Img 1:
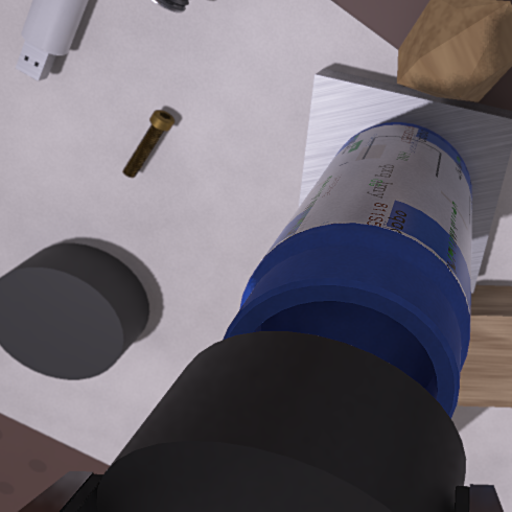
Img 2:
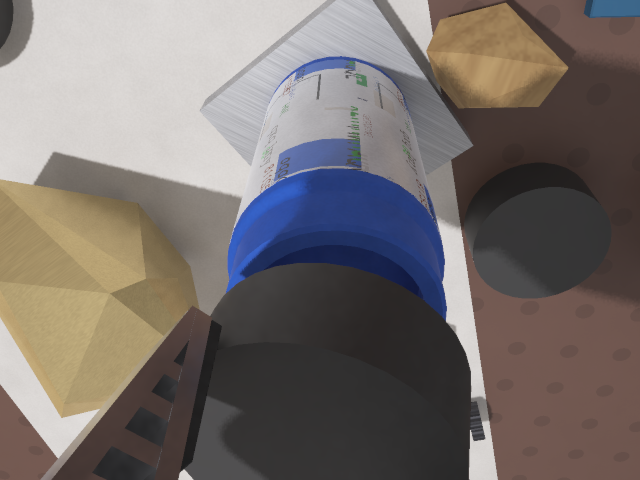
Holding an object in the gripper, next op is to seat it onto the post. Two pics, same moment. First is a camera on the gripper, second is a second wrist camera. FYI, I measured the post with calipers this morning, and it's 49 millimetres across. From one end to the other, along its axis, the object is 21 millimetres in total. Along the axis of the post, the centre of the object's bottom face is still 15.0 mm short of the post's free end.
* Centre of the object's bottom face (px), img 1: (319, 442)
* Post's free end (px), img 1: (338, 386)
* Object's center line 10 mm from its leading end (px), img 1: (297, 494)
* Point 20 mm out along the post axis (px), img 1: (313, 465)
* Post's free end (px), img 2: (334, 320)
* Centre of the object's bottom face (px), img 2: (333, 370)
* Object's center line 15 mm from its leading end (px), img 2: (316, 432)
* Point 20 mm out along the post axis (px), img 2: (333, 390)
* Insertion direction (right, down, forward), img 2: [0.03, -0.55, 0.83]
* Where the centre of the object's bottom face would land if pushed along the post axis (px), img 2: (334, 320)
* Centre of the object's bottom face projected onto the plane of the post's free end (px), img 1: (338, 386)
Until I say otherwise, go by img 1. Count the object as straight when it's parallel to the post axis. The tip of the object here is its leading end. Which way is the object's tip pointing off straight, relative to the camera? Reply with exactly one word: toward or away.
toward
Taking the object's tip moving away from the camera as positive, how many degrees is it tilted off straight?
-10°
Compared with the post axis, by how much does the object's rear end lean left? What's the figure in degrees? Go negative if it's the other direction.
5
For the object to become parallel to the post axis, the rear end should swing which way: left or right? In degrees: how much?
Right, 5°
